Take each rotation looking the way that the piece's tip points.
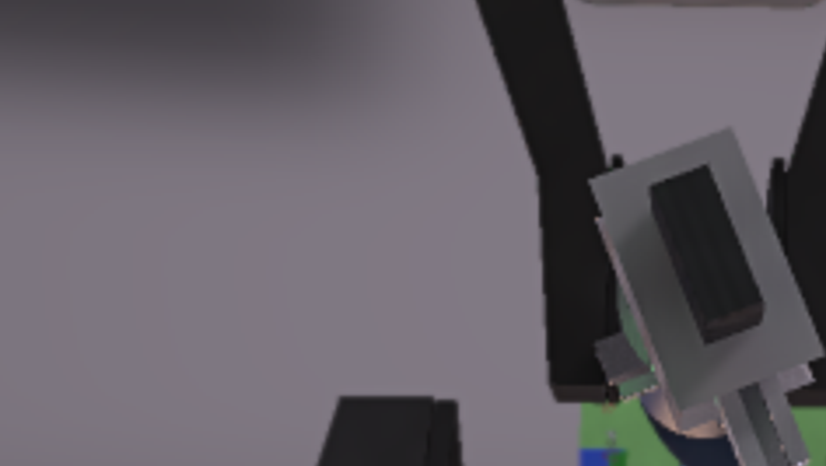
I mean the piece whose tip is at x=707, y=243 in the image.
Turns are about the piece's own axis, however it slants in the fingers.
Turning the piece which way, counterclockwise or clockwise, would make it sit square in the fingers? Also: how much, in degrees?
22° counterclockwise

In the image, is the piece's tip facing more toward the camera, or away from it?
Toward
